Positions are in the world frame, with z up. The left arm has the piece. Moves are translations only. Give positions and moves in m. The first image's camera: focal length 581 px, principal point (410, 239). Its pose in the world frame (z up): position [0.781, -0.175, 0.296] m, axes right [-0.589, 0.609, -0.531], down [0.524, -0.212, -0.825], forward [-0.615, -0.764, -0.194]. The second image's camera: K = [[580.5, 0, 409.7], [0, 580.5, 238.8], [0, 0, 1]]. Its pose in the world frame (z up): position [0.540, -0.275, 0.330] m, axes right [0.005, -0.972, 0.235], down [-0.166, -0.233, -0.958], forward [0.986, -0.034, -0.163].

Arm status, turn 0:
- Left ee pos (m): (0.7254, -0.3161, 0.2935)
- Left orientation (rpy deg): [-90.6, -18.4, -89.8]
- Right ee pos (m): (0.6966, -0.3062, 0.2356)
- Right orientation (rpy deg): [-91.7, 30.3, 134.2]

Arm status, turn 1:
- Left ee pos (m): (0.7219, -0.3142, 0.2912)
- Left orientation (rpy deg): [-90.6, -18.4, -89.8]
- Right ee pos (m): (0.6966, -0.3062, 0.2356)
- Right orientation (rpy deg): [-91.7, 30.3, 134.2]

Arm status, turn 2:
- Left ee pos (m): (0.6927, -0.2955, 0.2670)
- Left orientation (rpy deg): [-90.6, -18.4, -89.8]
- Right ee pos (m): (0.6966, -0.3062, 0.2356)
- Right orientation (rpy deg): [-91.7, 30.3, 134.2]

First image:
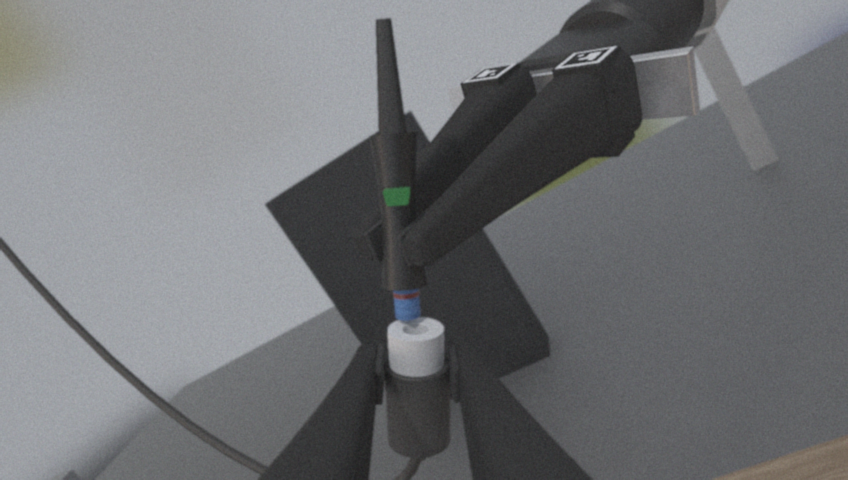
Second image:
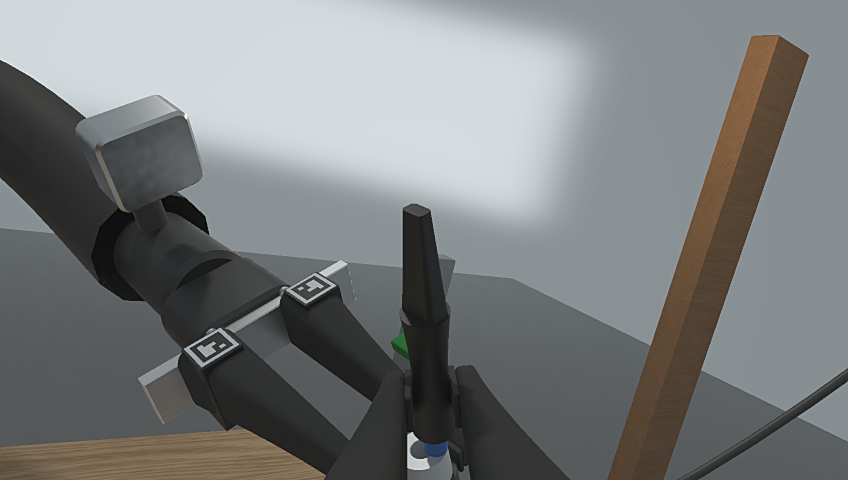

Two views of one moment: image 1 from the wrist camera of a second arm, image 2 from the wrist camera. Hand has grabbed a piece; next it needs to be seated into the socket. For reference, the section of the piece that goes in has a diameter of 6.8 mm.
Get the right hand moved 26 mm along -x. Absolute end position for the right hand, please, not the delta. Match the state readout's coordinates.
(0.6706, -0.3062, 0.2356)

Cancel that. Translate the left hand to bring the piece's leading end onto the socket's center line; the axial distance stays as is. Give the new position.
(0.6947, -0.2913, 0.2658)

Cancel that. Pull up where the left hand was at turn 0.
(0.7254, -0.3161, 0.2935)

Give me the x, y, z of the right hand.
(0.6966, -0.3062, 0.2356)
